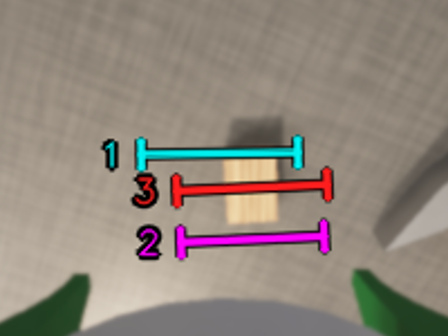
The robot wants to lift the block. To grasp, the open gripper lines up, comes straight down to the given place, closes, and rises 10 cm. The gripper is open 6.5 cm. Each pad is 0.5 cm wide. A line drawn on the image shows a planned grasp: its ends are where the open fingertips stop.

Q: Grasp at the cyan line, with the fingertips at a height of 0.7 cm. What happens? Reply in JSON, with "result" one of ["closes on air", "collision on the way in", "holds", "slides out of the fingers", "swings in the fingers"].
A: {"result": "slides out of the fingers"}
